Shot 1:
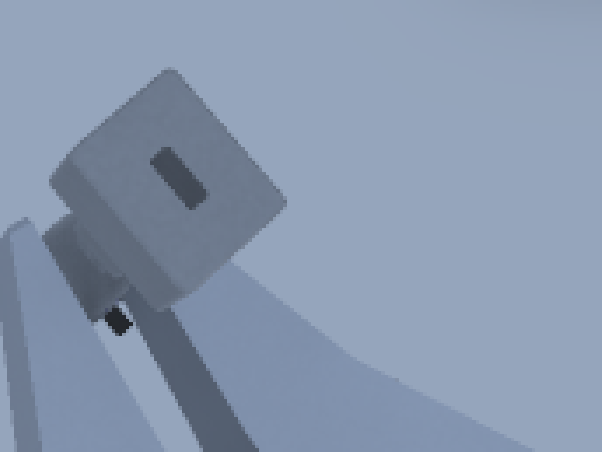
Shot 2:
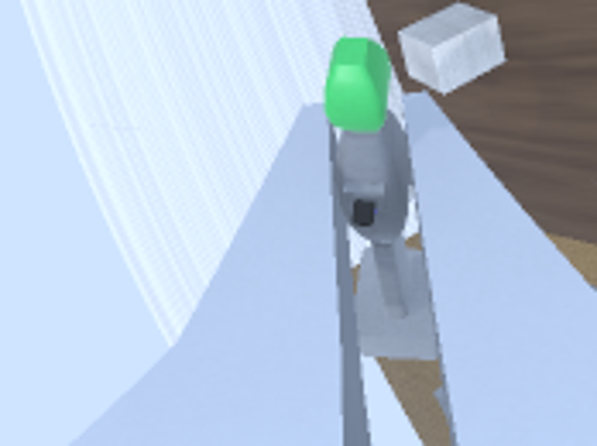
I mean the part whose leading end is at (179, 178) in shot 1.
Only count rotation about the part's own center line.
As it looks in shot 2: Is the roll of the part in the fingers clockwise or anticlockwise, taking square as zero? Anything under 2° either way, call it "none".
clockwise
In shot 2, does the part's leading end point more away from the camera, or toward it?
away
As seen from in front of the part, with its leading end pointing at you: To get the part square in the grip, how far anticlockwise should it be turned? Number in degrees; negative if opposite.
-11
